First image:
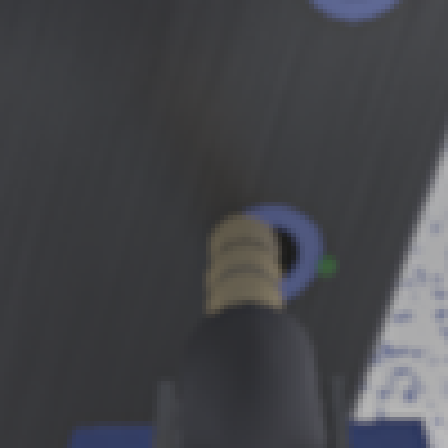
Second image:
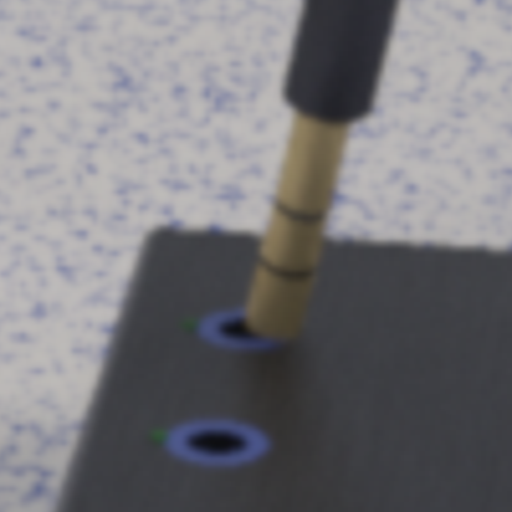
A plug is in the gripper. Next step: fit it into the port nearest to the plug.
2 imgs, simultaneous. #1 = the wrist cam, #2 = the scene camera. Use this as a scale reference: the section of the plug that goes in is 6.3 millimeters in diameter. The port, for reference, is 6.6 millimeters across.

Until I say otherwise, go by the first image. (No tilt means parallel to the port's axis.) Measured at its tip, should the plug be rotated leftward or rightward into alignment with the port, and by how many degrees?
Leftward, 4°
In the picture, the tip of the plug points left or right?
right
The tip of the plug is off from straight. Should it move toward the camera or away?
toward
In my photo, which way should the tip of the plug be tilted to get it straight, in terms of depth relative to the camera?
Toward the camera
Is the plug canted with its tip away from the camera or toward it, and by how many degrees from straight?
Tip away from the camera, 13°
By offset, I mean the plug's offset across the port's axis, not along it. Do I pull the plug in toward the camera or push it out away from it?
Push it out away from the camera, 2.4 mm.
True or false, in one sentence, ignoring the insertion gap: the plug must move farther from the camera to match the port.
True, it must move farther from the camera.
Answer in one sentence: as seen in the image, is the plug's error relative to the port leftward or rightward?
Its error is leftward.
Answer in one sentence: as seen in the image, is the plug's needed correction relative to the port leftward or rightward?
Its needed correction is rightward.
